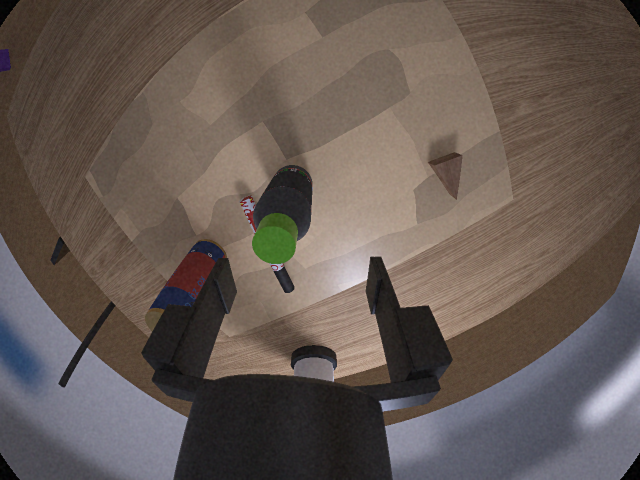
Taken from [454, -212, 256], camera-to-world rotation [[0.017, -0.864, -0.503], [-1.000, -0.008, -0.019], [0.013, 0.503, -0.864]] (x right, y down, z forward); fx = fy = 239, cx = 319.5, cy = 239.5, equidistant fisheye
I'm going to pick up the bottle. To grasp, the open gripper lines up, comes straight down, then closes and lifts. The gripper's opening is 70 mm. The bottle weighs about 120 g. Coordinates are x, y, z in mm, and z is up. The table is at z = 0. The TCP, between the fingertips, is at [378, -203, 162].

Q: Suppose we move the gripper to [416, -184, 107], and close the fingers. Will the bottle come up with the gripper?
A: No

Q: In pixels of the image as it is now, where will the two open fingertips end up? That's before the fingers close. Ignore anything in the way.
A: [222, 175] and [327, 171]

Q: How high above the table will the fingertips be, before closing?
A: 107 mm
